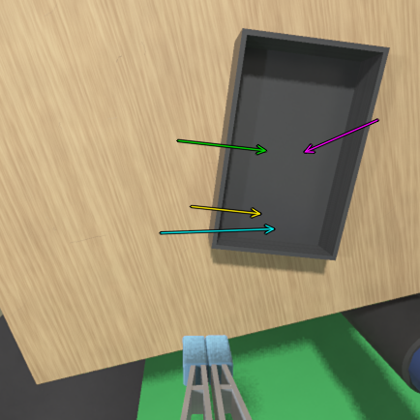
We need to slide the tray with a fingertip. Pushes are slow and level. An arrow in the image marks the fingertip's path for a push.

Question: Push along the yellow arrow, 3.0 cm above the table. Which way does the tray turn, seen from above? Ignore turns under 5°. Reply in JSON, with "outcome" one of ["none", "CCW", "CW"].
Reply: {"outcome": "CCW"}
